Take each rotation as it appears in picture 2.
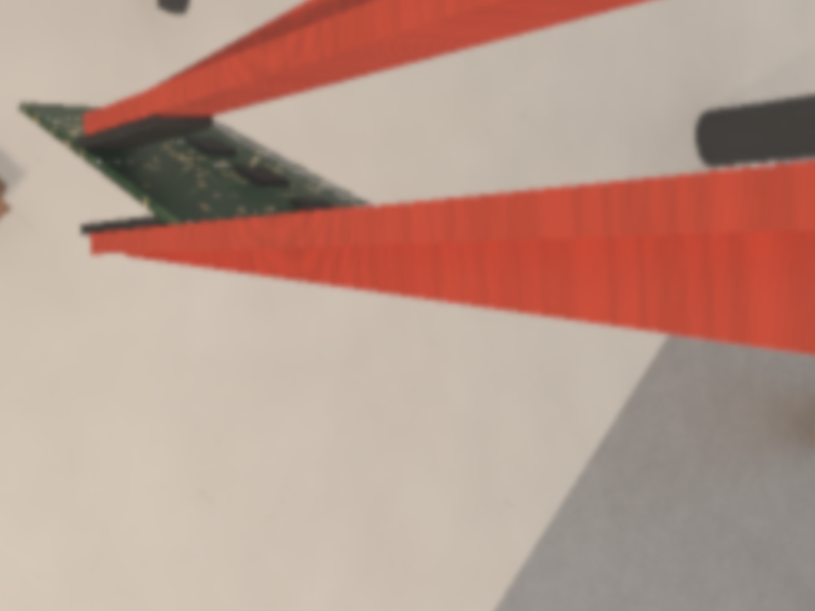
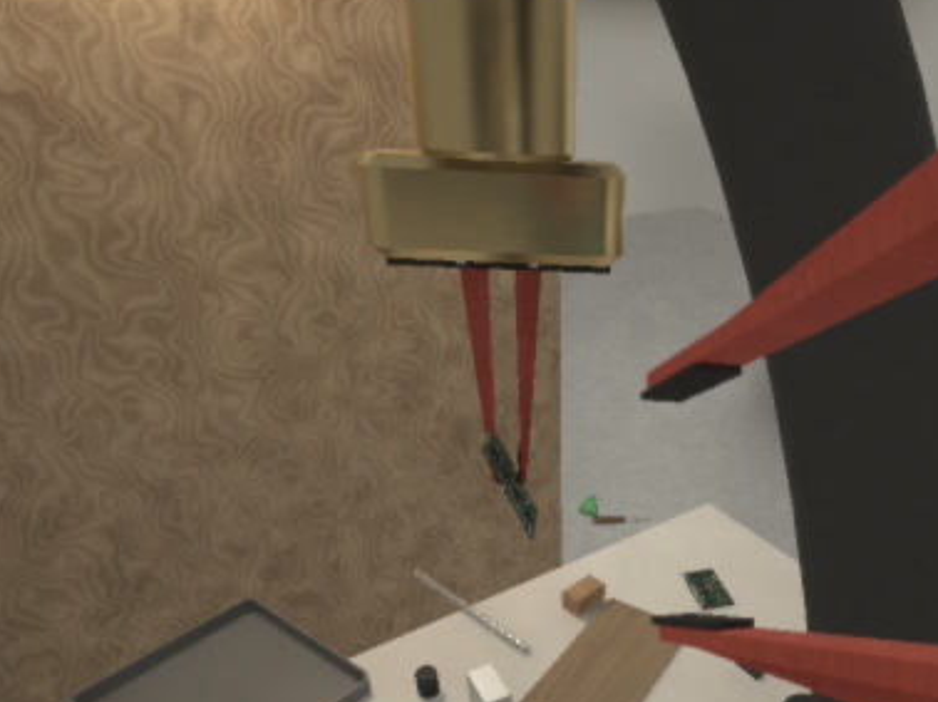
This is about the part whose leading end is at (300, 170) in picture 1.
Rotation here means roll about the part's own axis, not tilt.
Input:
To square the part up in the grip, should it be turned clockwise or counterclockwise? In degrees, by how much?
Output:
24.6° clockwise
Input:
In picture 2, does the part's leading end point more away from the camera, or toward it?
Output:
toward
